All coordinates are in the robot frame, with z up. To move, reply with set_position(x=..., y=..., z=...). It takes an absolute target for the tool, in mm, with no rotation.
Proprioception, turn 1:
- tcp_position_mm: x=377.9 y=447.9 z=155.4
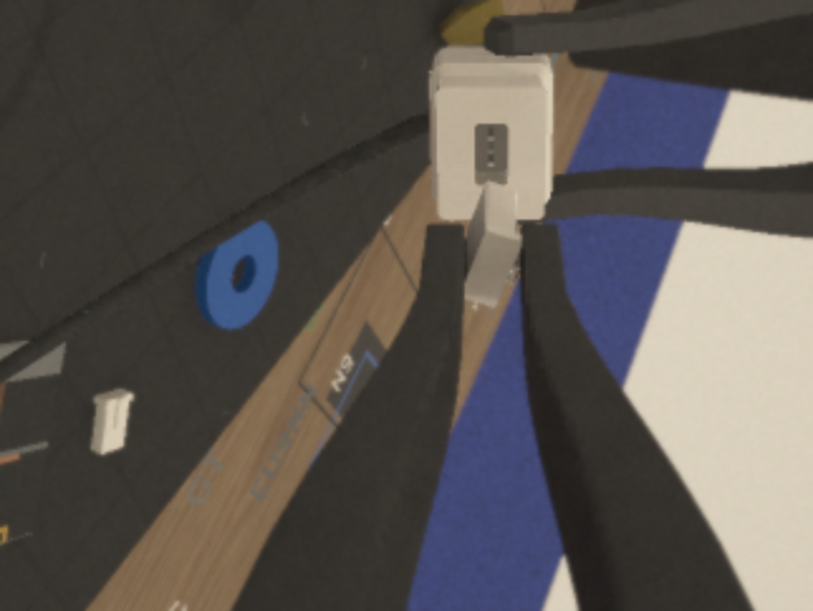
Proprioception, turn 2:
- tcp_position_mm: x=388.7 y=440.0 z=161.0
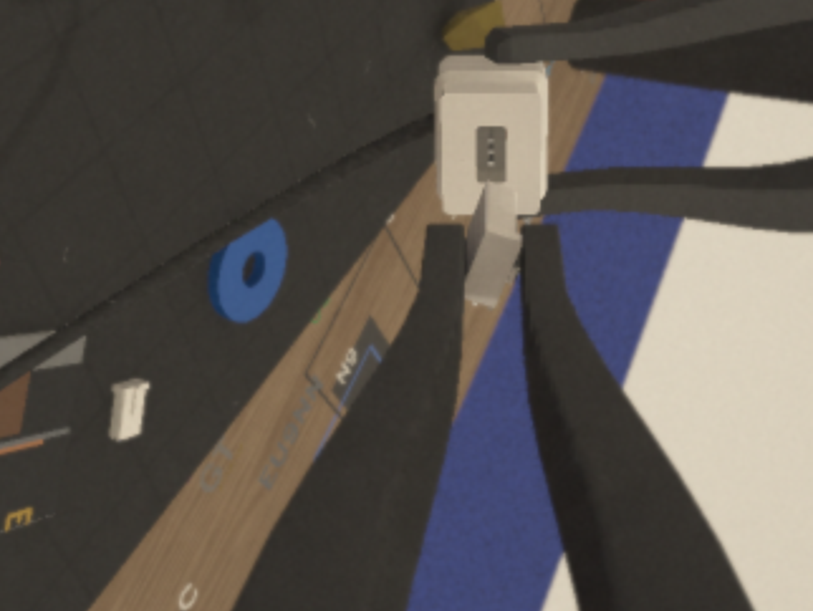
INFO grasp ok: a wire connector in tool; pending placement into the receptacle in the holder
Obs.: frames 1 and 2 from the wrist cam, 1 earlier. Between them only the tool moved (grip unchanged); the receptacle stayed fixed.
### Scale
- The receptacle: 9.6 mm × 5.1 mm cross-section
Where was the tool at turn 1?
x=377.9 y=447.9 z=155.4
